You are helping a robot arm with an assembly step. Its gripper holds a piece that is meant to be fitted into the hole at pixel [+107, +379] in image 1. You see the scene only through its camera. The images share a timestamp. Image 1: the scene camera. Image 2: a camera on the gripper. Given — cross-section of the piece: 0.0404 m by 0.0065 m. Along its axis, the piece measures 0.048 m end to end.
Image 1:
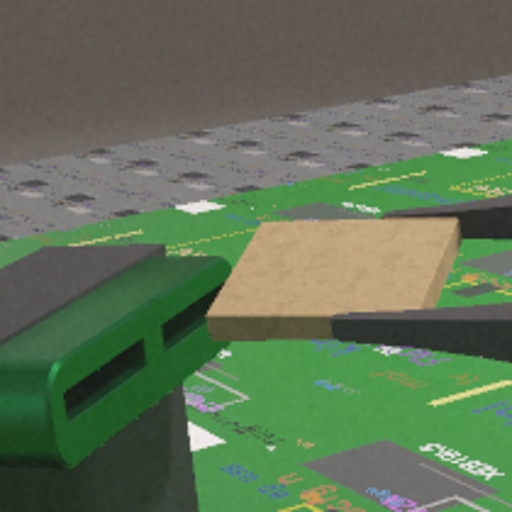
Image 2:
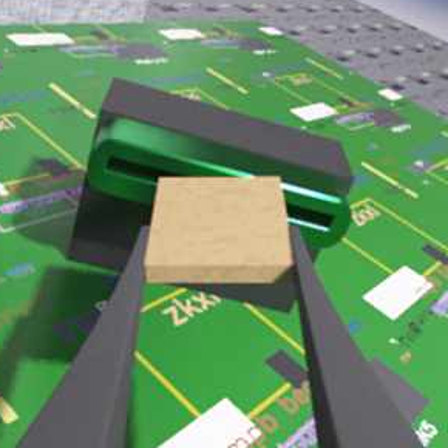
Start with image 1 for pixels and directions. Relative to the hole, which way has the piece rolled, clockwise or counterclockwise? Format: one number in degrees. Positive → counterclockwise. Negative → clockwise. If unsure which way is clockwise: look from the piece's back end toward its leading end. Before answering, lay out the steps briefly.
Across its leading end, its midline runs from (234, 267) to (240, 291)
Matched to the hole, that would run from (235, 265) to (238, 293)
So it's rolled about 17° counterclockwise
So: +17

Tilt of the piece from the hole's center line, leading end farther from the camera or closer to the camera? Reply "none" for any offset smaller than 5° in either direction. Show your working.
Leading end at (237, 279)
30 mm back along its center line: (362, 277)
If it were straight, that would be at (362, 277)
The difference has a component of 0.0 px farther from the camera
At about 1.43 px/mm, that's 0.0 / 1.43 = 0.0 mm
Its back end leans asin(0.0 / 30) = 0° that way
So: none

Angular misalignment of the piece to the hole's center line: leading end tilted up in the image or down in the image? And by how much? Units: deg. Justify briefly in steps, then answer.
Leading end at (237, 279)
30 mm back along its center line: (362, 277)
If it were straight, that would be at (362, 277)
The difference has a component of 0.0 px down in the image
At about 4.5 px/mm, that's 0.0 / 4.5 = 0.0 mm
Its back end leans asin(0.0 / 30) = 0° that way
So: 0°

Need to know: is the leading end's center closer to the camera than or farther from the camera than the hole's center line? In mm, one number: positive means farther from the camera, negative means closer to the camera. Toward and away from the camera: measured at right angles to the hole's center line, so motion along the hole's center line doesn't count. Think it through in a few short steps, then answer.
Image 1: leading end at (237, 279), hole at (107, 379)
Image 2: leading end at (219, 185), hole at (158, 176)
Let g be the gap along the axis, d the offset away from image 1's camera, and s the offset downward in image 1
s ≈ -22.5 mm
In image 1 it looks 29.1 mm out along the axis: 0.89 g + 0.45 d + 0.01 s = 29.1
In image 2 it looks 21.0 mm across the axis (right is positive): 0.93 d - 0.37 s = 21.0
Solving: g = 26.1 mm, d = 13.6 mm
So: +13.6
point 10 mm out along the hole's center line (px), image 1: (147, 379)
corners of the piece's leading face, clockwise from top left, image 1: (261, 222), (267, 245), (211, 340), (204, 316)
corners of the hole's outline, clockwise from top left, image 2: (108, 155), (211, 183), (206, 197), (104, 170)
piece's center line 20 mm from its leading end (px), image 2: (219, 217)
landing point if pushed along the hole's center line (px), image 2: (219, 150)
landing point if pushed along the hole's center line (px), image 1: (133, 280)

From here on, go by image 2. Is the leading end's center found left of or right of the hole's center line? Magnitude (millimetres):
22.4 mm right

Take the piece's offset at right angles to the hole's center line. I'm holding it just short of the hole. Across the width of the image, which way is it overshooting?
To the right.
